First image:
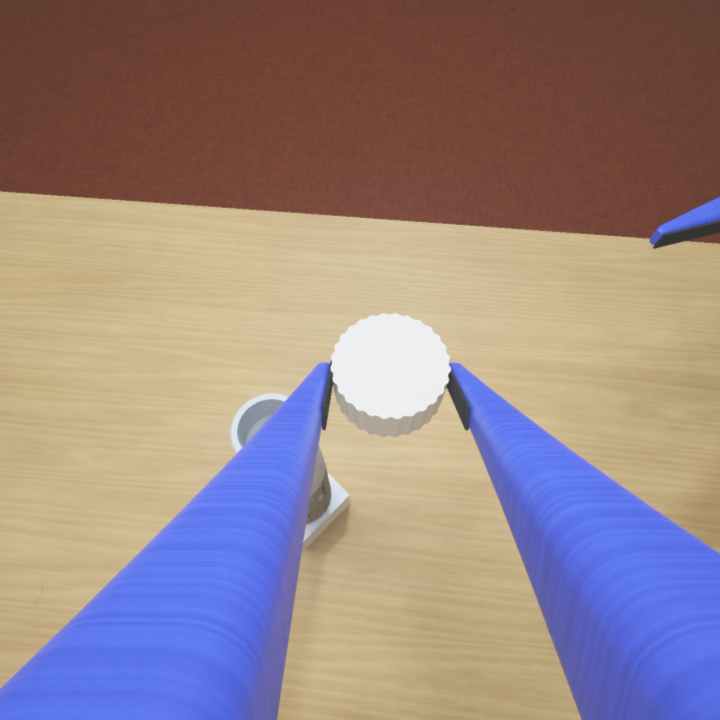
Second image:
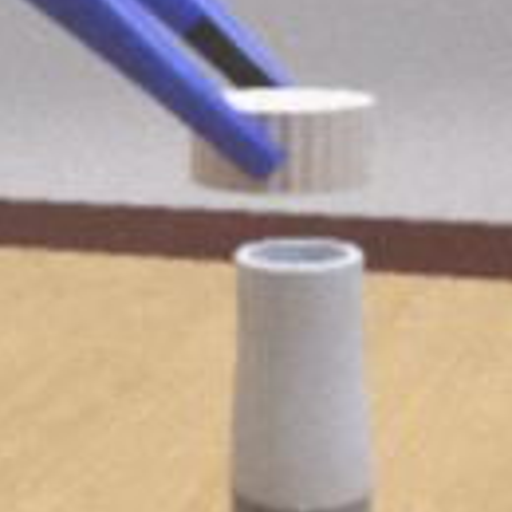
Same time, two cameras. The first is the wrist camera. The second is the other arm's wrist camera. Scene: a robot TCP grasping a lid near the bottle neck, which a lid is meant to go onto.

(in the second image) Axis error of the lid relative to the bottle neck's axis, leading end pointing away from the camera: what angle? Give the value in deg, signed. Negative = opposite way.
0
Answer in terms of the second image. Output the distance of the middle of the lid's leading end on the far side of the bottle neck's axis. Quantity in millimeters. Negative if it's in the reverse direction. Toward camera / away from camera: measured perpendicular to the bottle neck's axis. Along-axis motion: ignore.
-36.4
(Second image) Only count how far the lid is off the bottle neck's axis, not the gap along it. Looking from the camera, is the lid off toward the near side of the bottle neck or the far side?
Near side
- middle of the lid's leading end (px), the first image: (388, 385)
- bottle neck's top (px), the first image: (269, 428)
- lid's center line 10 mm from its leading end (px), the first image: (389, 368)
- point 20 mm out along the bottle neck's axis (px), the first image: (256, 403)
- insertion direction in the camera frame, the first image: [0.00, 0.46, 0.89]
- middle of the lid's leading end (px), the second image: (281, 179)
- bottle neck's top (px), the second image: (298, 253)
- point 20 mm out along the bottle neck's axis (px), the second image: (297, 150)
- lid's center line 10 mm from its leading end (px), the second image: (281, 119)
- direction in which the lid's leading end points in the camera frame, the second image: [0.02, 0.98, 0.20]
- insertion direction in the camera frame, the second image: [0.04, 0.98, 0.20]
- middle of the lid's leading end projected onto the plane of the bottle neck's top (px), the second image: (282, 301)
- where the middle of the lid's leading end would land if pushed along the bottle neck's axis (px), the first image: (385, 412)
